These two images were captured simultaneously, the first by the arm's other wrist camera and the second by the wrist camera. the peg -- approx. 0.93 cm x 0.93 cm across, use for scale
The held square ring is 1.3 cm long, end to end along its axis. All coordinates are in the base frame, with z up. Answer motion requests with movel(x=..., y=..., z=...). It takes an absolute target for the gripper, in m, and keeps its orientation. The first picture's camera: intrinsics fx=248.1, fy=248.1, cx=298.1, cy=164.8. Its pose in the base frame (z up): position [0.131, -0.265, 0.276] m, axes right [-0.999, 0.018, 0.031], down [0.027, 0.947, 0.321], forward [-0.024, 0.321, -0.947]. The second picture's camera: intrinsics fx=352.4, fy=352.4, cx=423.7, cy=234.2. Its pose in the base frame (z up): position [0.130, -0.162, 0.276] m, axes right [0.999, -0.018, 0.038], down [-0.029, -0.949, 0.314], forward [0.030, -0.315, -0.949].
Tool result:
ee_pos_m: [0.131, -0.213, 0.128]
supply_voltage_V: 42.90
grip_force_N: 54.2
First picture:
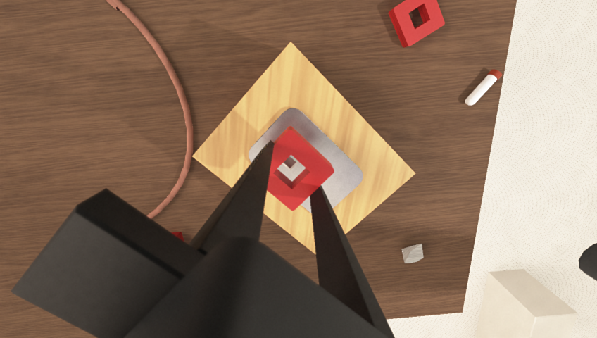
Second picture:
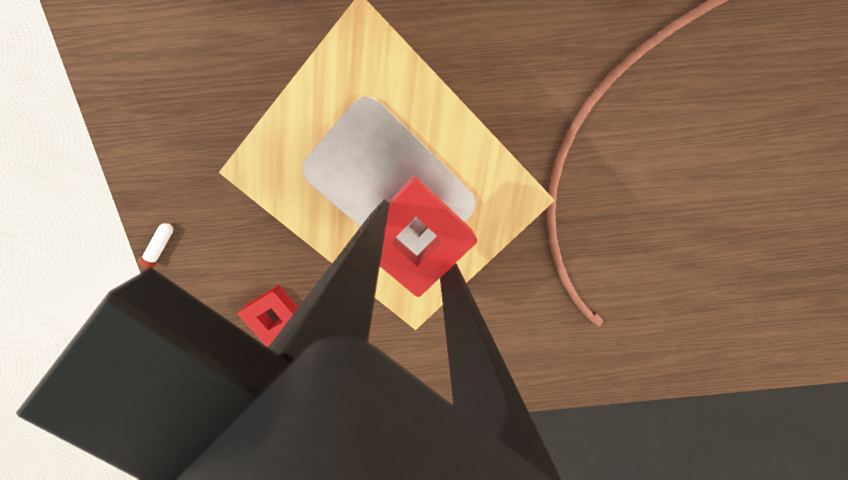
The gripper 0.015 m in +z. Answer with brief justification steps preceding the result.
Now at [0.131, -0.213, 0.128]
Move by [0.000, 0.000, 0.015]
x: 0.131 + 0.000 = 0.131
y: -0.213 + 0.000 = -0.213
z: 0.128 + 0.015 = 0.143
Final answer: movel(x=0.131, y=-0.213, z=0.143)

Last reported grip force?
54.2 N

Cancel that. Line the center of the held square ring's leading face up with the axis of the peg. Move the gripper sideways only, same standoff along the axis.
movel(x=0.132, y=-0.212, z=0.128)
